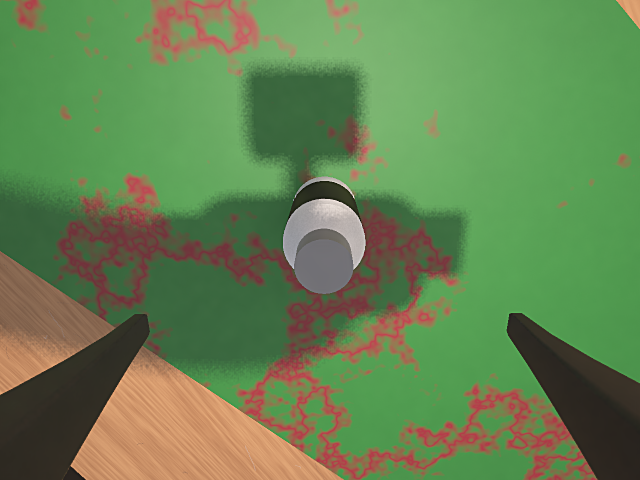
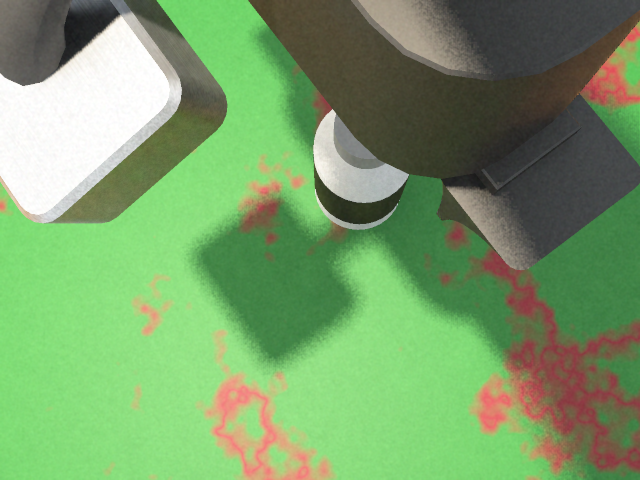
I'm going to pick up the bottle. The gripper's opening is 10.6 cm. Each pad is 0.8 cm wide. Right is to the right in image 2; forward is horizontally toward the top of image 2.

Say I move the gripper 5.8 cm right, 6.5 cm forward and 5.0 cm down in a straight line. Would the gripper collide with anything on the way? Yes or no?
No
